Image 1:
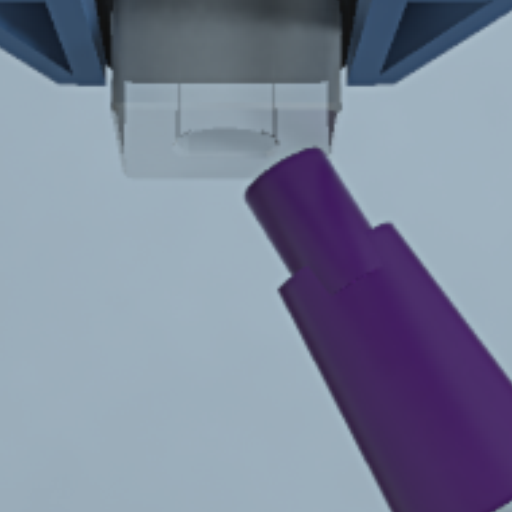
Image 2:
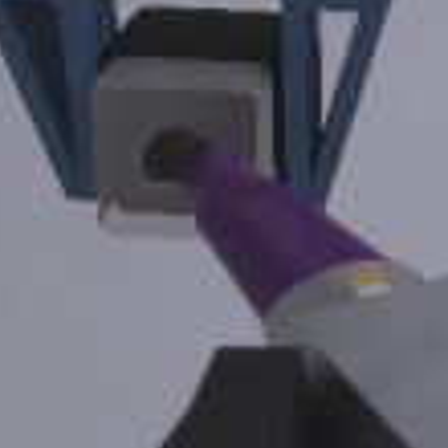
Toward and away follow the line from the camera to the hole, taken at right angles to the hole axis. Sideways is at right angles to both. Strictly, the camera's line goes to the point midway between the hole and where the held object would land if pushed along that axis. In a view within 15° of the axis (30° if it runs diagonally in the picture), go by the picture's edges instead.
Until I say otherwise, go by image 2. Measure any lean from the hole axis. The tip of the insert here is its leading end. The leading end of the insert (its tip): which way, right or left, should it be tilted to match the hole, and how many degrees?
Right, 27°

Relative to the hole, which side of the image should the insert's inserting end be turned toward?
Right

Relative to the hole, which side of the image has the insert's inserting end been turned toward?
Left

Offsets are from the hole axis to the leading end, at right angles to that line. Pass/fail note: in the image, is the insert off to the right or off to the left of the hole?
Off to the right

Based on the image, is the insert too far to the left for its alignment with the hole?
No

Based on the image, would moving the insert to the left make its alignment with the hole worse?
No
